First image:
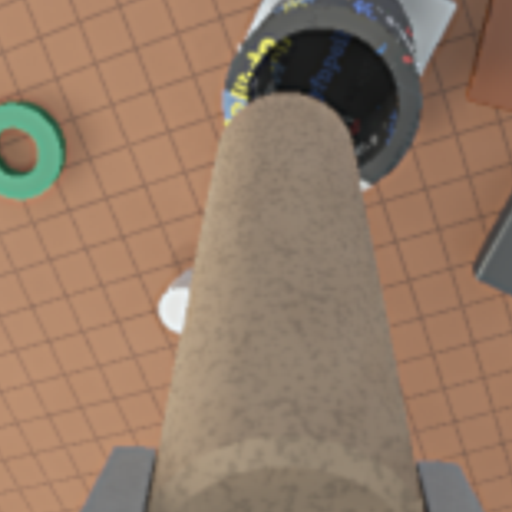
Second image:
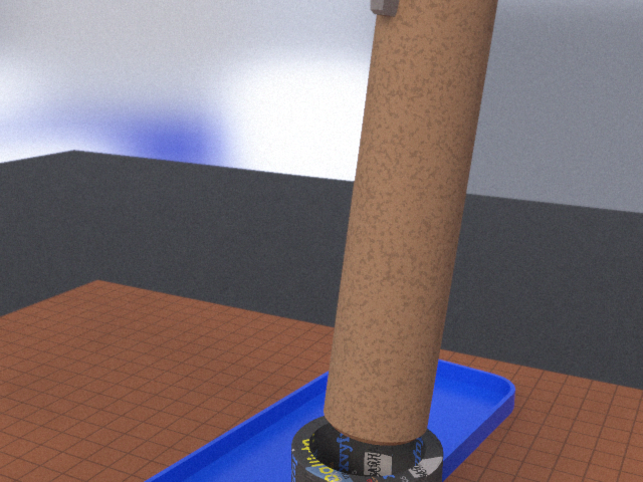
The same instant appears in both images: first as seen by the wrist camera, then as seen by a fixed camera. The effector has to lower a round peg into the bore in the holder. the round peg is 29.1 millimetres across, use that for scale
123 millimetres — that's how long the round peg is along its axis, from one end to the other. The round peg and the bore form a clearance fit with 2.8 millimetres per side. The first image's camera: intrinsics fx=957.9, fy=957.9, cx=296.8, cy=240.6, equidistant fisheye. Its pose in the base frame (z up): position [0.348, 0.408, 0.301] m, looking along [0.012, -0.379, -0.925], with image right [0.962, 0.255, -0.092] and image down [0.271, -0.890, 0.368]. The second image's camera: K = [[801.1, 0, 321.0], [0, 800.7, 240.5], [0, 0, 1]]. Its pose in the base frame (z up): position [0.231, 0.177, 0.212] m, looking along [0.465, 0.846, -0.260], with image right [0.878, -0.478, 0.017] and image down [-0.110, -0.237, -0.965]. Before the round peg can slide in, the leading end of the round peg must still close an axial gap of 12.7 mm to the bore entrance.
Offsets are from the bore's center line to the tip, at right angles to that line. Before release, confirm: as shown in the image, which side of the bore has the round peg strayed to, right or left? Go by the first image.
Left

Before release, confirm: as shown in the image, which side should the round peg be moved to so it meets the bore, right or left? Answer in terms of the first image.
Right

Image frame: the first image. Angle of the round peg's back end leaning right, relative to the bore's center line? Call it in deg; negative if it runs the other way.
6

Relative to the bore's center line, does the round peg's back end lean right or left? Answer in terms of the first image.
right

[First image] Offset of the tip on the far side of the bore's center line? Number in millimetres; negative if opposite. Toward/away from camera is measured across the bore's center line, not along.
10.4

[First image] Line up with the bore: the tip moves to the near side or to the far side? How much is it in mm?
near side, 10.4 mm
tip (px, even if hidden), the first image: (285, 156)
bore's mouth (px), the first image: (322, 103)
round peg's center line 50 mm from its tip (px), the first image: (285, 254)
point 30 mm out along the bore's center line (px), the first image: (311, 139)
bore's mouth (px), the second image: (367, 444)
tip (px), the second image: (374, 423)
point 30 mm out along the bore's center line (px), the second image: (370, 350)
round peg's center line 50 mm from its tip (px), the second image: (400, 250)
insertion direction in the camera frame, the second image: [-0.02, 0.97, 0.26]
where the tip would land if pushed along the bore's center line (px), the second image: (372, 464)
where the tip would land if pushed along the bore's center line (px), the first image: (291, 140)
